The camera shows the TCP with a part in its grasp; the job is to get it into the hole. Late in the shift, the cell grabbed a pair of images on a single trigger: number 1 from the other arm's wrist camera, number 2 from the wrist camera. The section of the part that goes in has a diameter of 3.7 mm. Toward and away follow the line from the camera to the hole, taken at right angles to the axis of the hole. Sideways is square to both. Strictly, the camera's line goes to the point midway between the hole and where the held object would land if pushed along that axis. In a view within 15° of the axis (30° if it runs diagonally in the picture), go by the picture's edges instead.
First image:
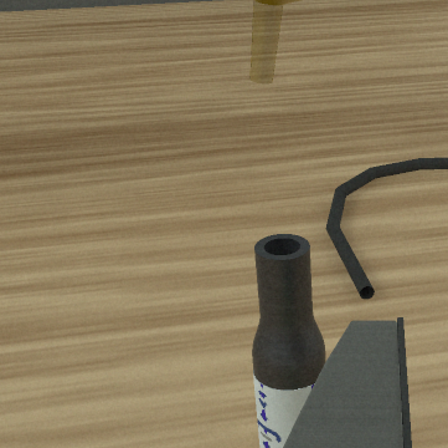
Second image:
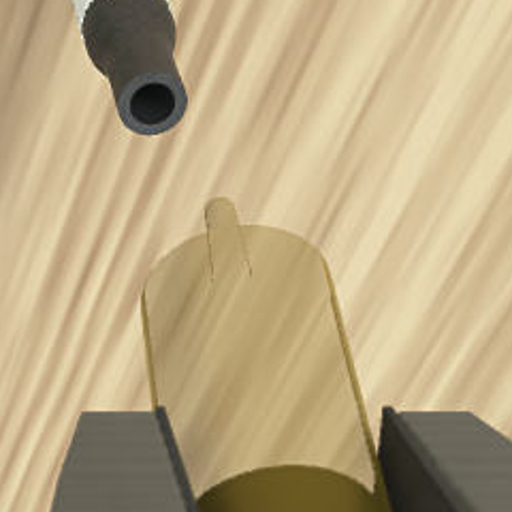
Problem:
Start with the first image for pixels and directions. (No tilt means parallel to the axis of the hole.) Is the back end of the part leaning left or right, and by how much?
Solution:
Right, 9°
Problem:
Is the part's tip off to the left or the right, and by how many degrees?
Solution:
The left, 9°
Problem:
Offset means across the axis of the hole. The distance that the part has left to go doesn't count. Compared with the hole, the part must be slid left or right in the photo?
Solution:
Right
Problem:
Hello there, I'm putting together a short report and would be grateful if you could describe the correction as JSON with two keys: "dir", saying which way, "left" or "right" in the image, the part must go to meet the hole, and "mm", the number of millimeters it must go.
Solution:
{"dir": "right", "mm": 1.3}
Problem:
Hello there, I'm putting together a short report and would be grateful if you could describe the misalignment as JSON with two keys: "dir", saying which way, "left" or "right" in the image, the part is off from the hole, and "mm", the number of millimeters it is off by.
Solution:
{"dir": "left", "mm": 1.3}
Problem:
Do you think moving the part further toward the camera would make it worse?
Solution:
No
